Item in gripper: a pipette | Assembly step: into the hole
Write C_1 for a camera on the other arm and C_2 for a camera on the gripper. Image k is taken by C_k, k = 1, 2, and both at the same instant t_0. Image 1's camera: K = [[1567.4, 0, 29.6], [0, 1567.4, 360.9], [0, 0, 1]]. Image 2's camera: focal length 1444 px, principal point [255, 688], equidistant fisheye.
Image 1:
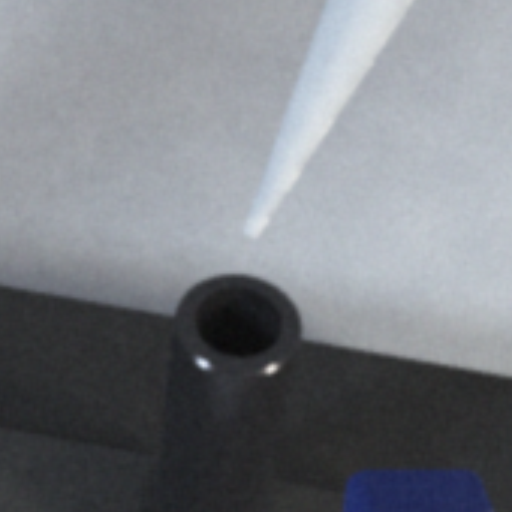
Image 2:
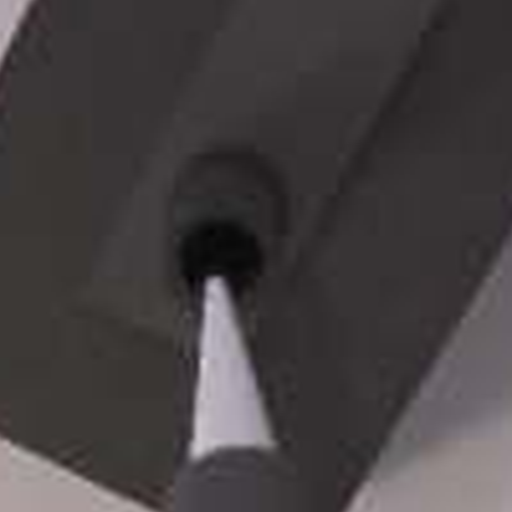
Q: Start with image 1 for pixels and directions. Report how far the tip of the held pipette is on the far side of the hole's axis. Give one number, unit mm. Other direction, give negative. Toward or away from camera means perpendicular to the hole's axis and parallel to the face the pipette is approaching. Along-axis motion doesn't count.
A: 0
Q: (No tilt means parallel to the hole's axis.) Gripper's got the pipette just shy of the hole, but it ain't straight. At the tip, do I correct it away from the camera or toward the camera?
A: Away
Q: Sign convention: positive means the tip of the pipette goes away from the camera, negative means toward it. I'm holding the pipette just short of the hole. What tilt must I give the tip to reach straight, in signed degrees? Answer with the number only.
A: 12
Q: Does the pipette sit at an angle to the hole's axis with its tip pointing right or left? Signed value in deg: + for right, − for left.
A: -13
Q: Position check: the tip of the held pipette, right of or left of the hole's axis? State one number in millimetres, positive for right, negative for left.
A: 0
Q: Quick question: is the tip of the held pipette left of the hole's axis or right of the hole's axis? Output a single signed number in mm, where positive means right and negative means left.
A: 0
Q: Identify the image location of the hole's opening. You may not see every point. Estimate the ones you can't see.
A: [238, 322]
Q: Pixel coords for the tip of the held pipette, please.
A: [251, 231]
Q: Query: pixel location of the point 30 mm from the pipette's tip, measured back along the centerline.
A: [341, 51]
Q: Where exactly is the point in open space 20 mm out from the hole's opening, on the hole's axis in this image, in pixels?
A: [254, 234]
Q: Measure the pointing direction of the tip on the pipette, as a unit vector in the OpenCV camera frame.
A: [-0.26, 0.67, 0.70]
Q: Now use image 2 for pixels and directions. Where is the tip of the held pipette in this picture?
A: [215, 285]
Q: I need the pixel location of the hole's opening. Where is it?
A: [221, 261]
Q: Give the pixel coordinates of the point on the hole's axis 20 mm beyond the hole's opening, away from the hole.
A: [217, 287]
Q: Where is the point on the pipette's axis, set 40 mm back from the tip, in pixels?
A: [234, 456]
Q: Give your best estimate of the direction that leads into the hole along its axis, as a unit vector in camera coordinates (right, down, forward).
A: [0.00, -0.46, 0.89]
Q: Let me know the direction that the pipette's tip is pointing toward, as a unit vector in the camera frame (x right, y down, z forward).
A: [-0.07, -0.70, 0.71]
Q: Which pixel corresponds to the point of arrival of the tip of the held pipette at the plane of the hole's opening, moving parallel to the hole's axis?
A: [219, 257]
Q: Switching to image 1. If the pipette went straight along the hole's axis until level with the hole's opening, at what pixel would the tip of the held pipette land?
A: [235, 324]
